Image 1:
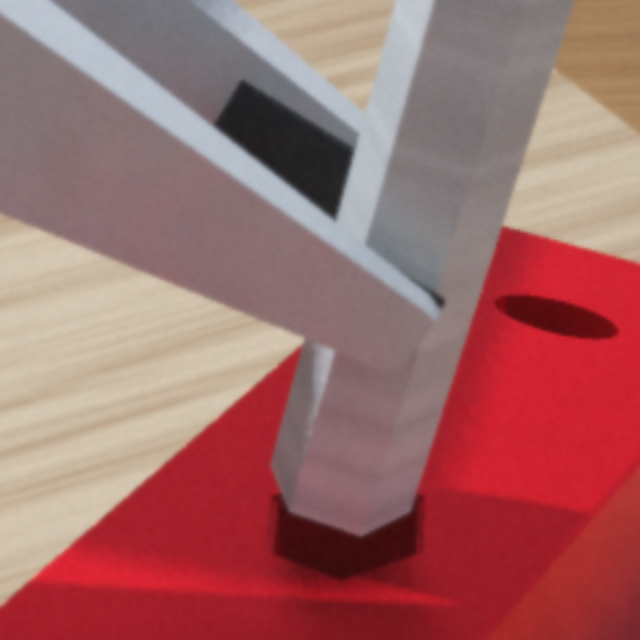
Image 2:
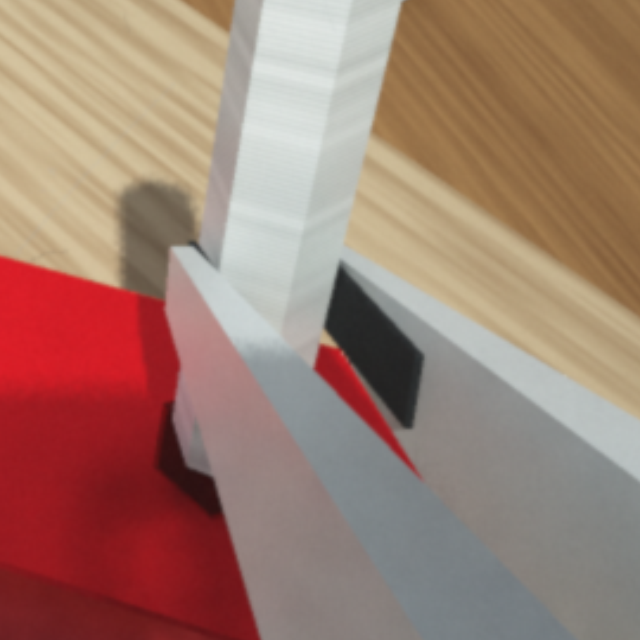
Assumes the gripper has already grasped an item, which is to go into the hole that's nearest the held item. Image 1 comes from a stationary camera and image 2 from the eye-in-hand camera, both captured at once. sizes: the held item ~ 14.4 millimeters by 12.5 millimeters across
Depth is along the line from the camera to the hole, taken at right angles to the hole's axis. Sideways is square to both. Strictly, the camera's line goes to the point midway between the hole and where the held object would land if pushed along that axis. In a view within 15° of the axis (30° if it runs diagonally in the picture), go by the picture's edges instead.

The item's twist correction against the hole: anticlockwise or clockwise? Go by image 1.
The twist correction is clockwise.

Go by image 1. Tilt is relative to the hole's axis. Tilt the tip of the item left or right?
Right

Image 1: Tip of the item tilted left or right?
Left

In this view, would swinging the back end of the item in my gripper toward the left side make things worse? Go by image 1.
No
